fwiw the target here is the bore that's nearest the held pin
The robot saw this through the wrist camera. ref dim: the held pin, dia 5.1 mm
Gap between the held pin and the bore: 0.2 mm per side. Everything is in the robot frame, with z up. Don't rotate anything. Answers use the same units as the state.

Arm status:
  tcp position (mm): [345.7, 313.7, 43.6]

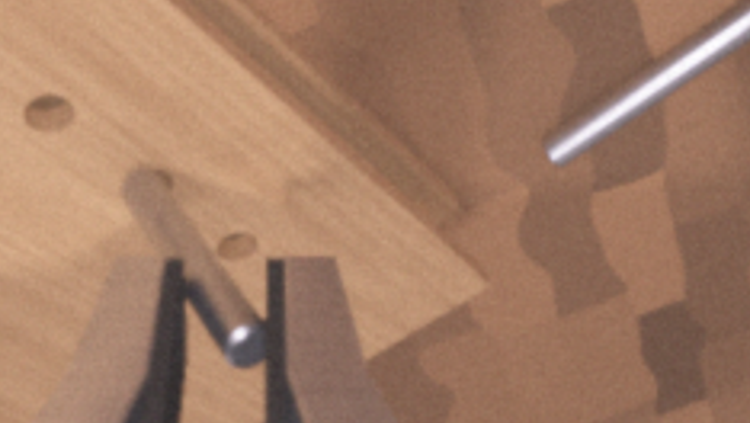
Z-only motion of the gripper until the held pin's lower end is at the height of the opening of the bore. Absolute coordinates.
[345.7, 313.7, 40.9]
